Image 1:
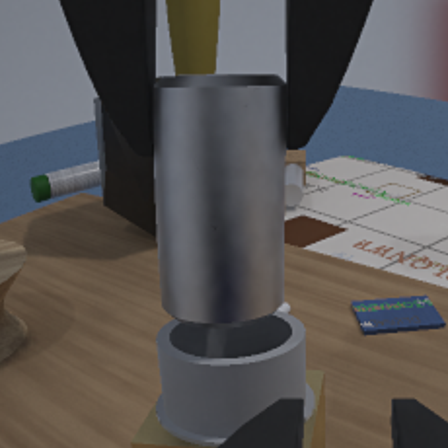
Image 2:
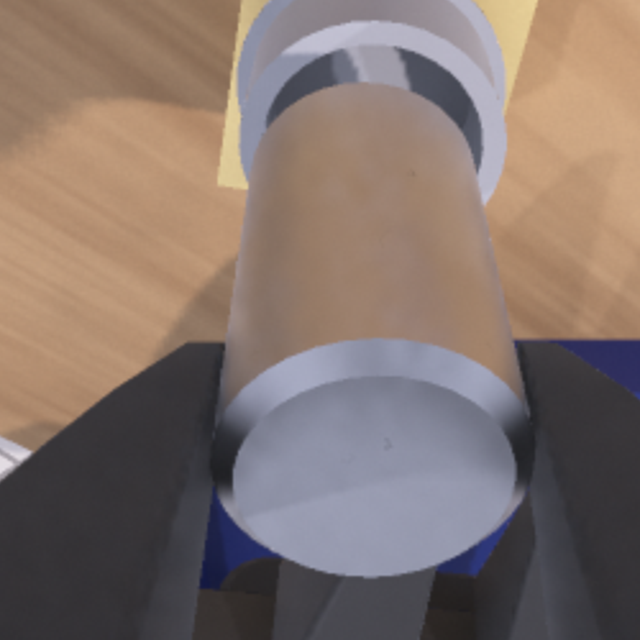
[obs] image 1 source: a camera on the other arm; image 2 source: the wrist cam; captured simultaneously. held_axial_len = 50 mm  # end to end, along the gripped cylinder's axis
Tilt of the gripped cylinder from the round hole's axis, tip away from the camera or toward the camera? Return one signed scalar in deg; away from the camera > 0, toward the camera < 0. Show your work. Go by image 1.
If it were straight, the gripped cylinder would be seen about 70° from end-on
It's seen about 68° from end-on
Its back end leans 70 - 68 = 2° toward the camera, so its tip points away from the camera
=> 2

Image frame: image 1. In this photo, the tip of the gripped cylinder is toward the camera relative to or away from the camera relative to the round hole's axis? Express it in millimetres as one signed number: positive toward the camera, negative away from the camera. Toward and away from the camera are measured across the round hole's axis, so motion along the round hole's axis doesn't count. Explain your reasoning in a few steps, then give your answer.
Image 1: tip at [223, 307], round hole at [230, 332]
Image 2: tip at [363, 177], round hole at [373, 148]
Let g be the gap along the axis, d the offset away from image 1's camera, and s the offset to the right in image 1
s ≈ -1.3 mm
In image 1 it looks 5.4 mm out along the axis: 0.92 g + 0.38 d = 5.4
In image 2 it looks 3.5 mm out along the axis: 0.46 g - 0.89 d - 0.03 s = 3.5
Solving: g = 6.2 mm, d = -0.7 mm
=> 0.7
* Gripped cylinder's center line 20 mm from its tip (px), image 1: [220, 218]
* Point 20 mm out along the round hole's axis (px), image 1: [226, 245]
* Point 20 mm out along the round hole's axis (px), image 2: [375, 232]
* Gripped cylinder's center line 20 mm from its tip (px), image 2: [367, 271]
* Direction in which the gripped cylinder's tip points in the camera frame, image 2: [-0.06, -0.54, 0.84]
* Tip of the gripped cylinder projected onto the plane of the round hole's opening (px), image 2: [363, 153]
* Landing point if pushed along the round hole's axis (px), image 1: [224, 333]
